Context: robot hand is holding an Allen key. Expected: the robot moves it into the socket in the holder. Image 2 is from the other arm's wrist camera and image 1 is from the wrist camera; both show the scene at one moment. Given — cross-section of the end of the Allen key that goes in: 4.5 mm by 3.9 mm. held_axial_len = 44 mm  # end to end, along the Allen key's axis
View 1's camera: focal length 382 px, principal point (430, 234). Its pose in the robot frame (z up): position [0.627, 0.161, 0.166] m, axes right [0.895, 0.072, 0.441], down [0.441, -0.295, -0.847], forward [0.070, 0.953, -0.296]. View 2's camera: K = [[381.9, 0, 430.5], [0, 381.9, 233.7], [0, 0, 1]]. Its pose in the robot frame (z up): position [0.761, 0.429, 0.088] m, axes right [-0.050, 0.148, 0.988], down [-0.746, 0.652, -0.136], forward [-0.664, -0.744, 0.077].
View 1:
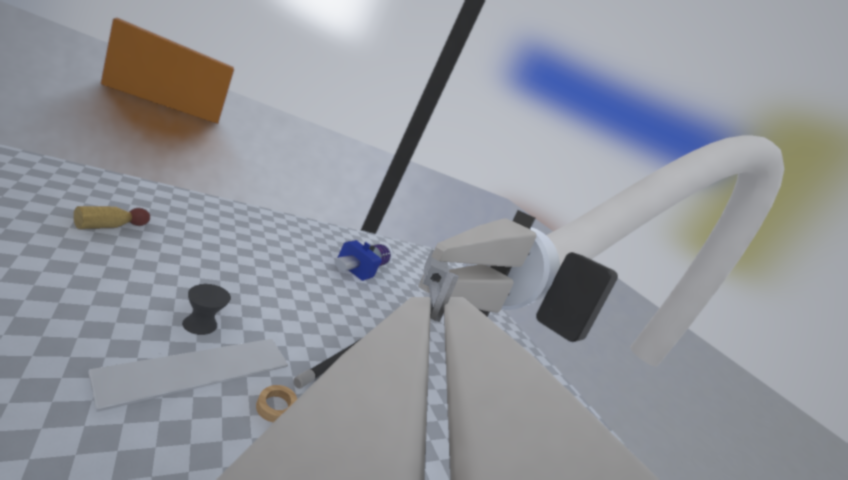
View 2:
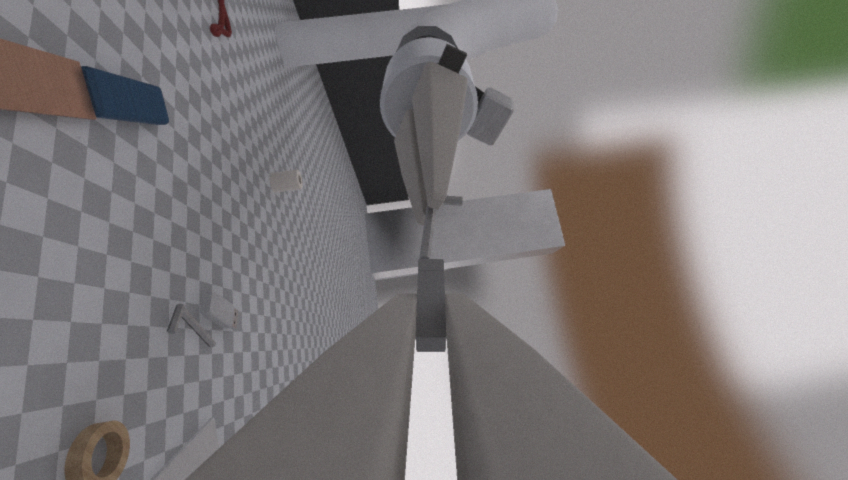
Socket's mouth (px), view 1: (435, 278)
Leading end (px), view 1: (434, 285)
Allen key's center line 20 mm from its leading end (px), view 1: (435, 296)
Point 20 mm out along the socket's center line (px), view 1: (436, 291)
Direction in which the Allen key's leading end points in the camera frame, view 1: [-0.02, -0.09, 1.00]
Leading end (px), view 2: (424, 259)
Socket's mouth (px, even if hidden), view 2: (430, 266)
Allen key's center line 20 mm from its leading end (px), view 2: (428, 228)
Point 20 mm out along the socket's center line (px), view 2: (430, 233)
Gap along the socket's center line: 3.7 mm
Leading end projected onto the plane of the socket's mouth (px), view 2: (424, 266)
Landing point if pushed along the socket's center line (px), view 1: (434, 283)
